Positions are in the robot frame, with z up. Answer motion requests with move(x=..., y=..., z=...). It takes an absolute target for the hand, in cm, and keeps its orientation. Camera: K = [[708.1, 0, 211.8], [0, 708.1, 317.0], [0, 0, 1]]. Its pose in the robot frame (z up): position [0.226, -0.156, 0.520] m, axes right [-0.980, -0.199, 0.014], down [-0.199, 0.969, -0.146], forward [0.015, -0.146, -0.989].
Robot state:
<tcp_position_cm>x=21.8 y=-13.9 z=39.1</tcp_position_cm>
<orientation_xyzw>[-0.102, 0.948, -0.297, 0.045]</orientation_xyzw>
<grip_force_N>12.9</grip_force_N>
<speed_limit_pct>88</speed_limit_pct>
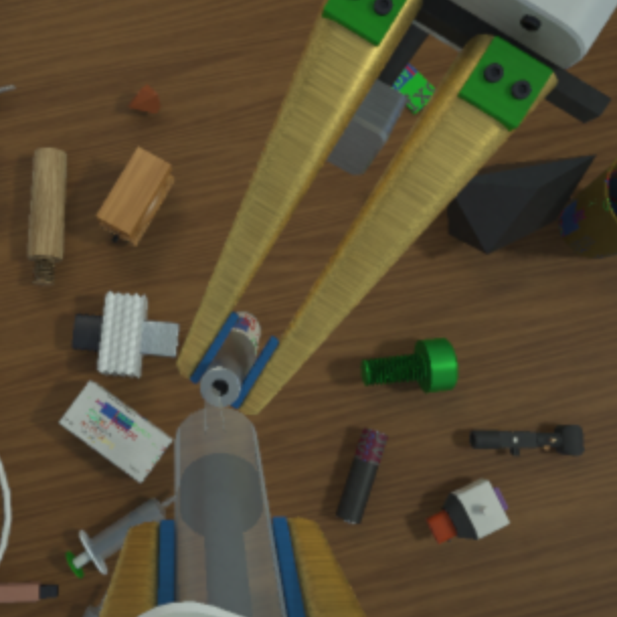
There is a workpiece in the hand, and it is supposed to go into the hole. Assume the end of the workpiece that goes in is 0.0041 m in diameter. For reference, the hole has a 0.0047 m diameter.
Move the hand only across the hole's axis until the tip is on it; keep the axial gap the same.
move(x=21.7, y=-13.5, z=39.0)
